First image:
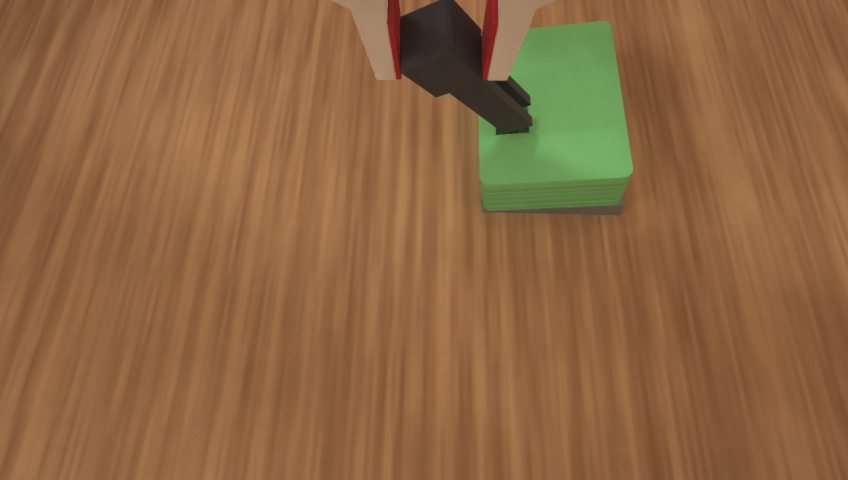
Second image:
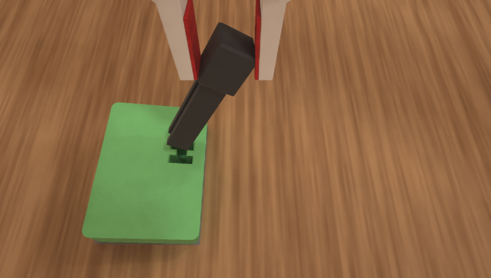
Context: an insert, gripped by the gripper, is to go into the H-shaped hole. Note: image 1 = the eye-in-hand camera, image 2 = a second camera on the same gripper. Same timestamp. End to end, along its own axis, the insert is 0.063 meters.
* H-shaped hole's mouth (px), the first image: (511, 119)
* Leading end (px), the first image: (517, 115)
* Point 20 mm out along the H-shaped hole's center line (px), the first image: (511, 82)
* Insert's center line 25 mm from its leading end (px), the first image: (487, 89)
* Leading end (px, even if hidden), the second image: (177, 139)
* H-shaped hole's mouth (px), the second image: (181, 152)
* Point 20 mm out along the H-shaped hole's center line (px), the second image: (179, 135)
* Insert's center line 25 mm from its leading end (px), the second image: (197, 108)
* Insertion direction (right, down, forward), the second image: [-0.15, 0.42, 0.90]
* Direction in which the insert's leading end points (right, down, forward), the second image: [-0.50, 0.57, 0.65]
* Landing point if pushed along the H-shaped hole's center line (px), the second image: (178, 145)
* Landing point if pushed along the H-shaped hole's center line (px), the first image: (517, 127)
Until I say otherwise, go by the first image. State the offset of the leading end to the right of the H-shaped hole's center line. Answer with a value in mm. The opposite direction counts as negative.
+2.0
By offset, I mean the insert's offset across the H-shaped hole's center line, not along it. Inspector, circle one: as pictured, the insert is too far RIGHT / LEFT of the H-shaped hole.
Right
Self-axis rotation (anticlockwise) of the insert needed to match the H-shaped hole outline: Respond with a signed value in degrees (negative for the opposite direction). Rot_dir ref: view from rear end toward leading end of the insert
+1
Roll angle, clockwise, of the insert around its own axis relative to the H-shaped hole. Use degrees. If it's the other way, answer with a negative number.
+1
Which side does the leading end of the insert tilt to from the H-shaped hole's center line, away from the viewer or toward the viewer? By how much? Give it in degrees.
16° away
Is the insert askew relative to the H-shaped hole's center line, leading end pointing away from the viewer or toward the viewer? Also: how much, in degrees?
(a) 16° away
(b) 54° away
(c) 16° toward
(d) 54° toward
a
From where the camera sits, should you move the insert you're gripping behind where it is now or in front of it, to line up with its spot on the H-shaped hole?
Behind
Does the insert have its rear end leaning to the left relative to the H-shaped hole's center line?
Yes
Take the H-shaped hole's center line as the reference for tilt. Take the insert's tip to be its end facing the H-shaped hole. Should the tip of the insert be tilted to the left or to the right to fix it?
The tip should be tilted to the left.
